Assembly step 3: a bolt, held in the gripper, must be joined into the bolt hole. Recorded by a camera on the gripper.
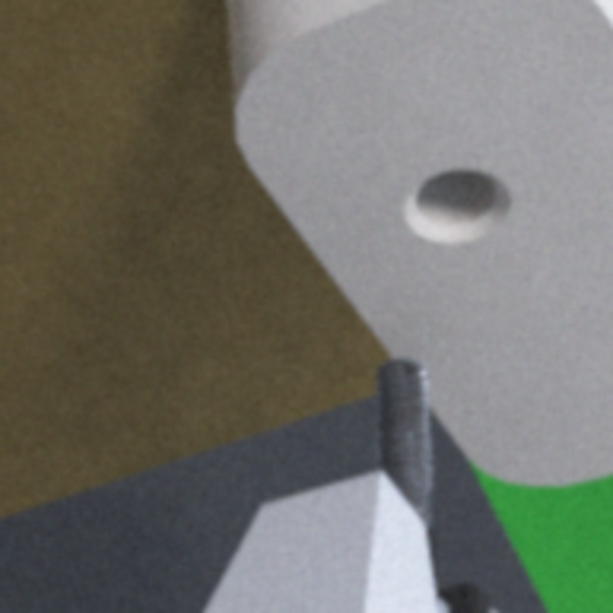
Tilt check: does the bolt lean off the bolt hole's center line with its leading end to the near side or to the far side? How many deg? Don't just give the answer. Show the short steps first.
If it were straight, the bolt would be seen about 54° from end-on
It's seen about 50° from end-on
Its back end leans 54 - 50 = 4° to the near side, so its leading end points to the far side
=> 4° to the far side

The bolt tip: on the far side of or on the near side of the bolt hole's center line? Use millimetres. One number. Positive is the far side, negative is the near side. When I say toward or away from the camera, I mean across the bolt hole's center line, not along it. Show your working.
Leading end at (402, 372), bolt hole at (457, 207)
Gap along the axis ≈ 1.2 mm
Pushed straight in, it lands at (400, 354)
Its miss has a component of 138.3 px to the far side
Scale that way ≈ 12.1 px/mm
Offset = 138.3 / 12.1 = 11.4 mm
=> 11.4

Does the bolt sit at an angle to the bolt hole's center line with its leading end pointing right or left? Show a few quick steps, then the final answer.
Leading end at (402, 372)
10 mm back along its center line: (403, 520)
If it were straight, that would be at (419, 525)
The difference has a component of 15.4 px left
At about 18.95 px/mm, that's 15.4 / 18.95 = 0.8 mm
Its back end leans asin(0.8 / 10) = 5° that way, so its leading end points right
=> right

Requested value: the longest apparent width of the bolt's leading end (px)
54

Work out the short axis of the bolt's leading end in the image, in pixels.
35

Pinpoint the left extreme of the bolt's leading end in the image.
(375, 373)

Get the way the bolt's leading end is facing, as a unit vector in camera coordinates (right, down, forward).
[-0.01, -0.86, 0.51]
